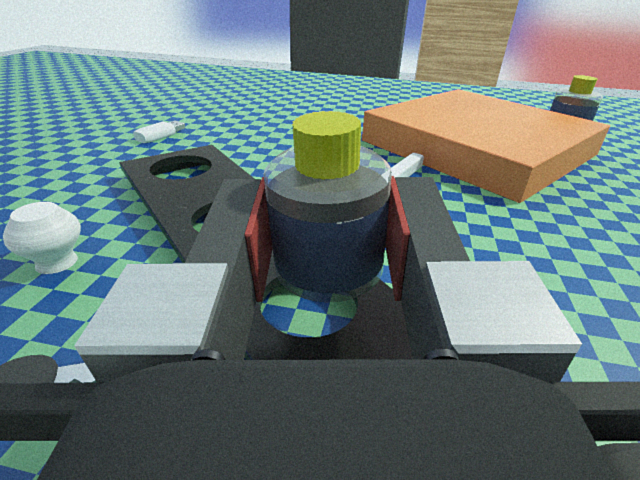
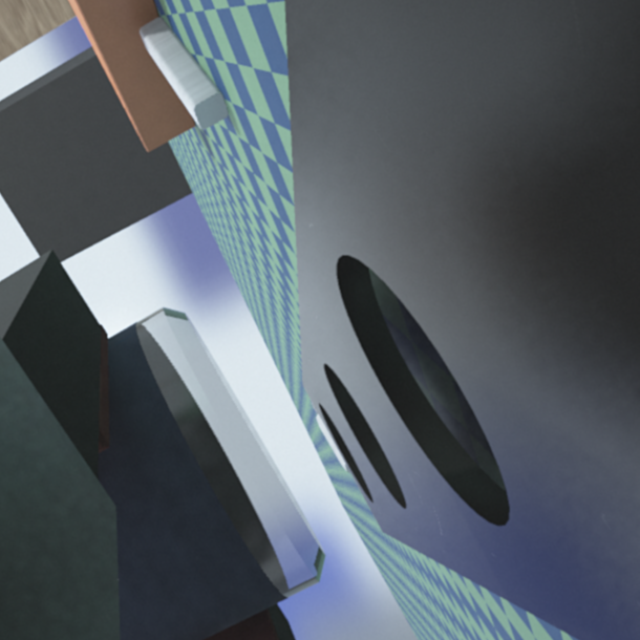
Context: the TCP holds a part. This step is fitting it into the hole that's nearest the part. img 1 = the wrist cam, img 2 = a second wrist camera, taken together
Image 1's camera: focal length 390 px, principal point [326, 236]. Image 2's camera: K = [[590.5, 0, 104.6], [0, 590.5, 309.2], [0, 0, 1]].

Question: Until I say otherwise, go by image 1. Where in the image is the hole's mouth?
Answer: [309, 299]

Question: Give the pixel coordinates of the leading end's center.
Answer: [329, 267]

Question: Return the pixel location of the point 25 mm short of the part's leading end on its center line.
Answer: [328, 204]

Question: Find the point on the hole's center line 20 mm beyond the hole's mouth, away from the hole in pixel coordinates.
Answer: [309, 257]

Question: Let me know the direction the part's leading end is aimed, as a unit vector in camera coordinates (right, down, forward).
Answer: [0.02, 0.81, 0.59]

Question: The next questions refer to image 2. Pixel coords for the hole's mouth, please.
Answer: [409, 383]

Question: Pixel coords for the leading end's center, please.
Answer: [251, 426]

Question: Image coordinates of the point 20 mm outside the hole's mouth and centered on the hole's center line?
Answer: [266, 446]

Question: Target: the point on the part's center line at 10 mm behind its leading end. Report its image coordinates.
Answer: [180, 464]

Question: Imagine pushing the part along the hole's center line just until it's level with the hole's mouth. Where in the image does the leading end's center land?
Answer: [411, 354]

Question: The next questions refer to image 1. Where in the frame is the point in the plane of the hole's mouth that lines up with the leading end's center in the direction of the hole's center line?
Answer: [327, 311]

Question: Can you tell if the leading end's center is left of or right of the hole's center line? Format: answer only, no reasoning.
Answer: right

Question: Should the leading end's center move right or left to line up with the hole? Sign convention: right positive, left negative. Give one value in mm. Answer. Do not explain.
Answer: -7

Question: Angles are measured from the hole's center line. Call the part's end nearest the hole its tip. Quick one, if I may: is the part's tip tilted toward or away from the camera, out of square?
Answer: Away

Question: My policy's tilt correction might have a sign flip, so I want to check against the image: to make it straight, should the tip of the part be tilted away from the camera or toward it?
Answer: The tip should be tilted toward the camera.

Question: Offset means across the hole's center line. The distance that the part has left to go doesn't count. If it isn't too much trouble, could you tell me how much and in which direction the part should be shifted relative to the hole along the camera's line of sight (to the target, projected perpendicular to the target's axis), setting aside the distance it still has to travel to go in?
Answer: 6 mm away from the camera

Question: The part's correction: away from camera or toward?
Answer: Away from the camera.

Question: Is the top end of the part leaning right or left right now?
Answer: Left

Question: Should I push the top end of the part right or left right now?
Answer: Right

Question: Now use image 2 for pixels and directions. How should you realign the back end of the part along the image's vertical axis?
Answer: Tilt it up

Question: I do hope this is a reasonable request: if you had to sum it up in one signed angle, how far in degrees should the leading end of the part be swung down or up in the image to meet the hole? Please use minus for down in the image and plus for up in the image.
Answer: -4°
